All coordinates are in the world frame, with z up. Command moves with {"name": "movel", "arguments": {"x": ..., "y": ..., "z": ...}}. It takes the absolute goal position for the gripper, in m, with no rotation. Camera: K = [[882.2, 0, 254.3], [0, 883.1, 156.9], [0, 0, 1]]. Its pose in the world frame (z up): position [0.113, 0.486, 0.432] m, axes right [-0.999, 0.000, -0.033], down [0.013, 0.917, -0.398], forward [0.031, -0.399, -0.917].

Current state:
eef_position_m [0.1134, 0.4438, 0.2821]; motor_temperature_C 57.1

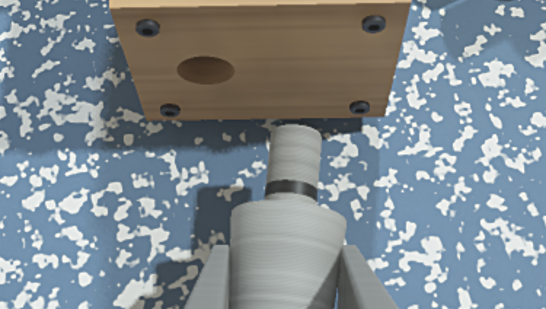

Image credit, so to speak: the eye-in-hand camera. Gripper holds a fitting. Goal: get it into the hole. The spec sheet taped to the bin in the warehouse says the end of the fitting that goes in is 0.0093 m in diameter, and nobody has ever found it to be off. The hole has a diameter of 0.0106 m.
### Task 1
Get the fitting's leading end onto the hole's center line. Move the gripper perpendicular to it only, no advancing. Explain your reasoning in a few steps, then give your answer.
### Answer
Now at [0.1134, 0.4438, 0.2821]
Move by [0.0164, 0.0000, 0.0047]
x: 0.1134 + 0.0164 = 0.1298
y: 0.4438 + 0.0000 = 0.4438
z: 0.2821 + 0.0047 = 0.2868
So: {"name": "movel", "arguments": {"x": 0.1298, "y": 0.4438, "z": 0.2868}}
